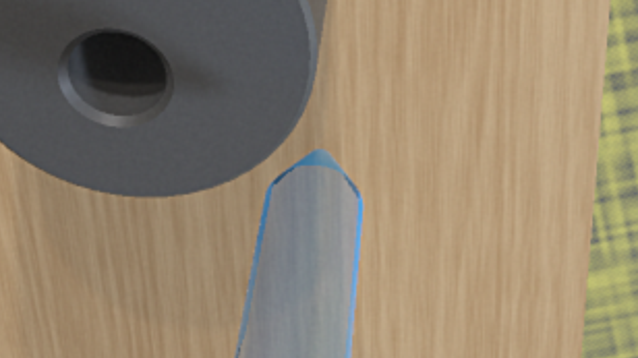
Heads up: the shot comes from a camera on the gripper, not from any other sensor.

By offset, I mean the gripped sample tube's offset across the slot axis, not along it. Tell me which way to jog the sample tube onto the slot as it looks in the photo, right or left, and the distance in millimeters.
Left, 32.4 millimeters

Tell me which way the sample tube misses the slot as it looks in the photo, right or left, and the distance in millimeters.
Right, 32.4 millimeters
